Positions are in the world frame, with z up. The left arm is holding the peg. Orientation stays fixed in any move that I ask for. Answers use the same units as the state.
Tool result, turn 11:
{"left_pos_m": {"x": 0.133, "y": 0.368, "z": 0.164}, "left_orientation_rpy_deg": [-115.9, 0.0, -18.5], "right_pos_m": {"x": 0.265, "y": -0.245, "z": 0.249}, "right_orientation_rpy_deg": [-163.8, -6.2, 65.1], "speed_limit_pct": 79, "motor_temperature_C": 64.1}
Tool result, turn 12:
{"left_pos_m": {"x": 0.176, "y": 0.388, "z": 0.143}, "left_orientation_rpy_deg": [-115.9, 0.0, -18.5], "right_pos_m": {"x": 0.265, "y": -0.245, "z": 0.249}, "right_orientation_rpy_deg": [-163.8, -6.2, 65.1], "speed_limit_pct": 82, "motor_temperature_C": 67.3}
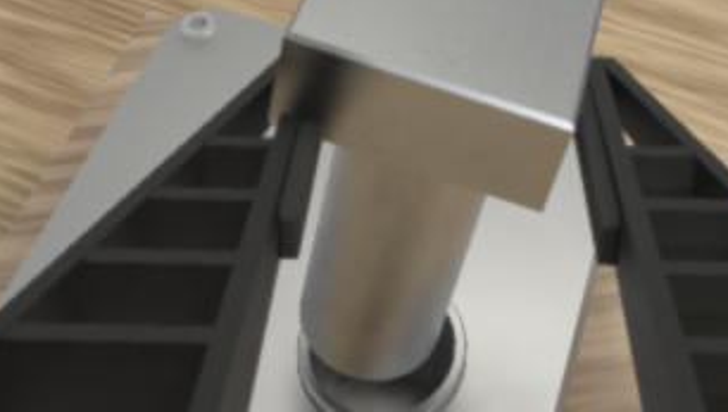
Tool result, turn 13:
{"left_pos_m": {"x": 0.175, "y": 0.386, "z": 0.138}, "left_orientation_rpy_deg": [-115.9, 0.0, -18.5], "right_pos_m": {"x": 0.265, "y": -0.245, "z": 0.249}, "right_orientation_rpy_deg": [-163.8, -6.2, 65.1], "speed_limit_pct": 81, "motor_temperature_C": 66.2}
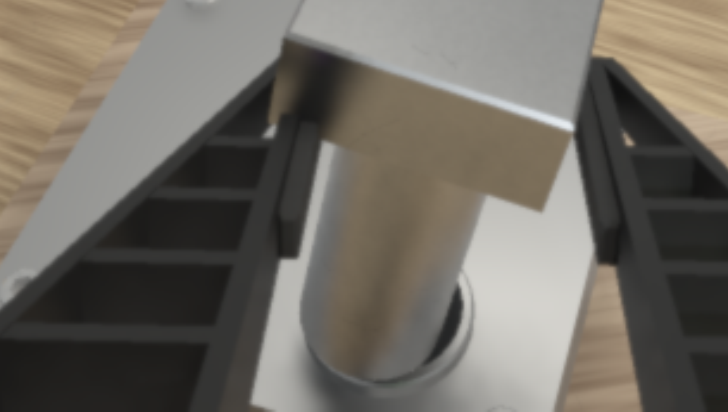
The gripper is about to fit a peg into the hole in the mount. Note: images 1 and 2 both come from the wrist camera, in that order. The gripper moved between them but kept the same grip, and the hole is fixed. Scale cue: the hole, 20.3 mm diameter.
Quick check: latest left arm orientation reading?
[-115.9, 0.0, -18.5]

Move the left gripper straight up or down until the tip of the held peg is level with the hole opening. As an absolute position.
{"x": 0.175, "y": 0.386, "z": 0.135}

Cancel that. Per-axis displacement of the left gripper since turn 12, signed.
{"x": -0.001, "y": -0.002, "z": -0.005}
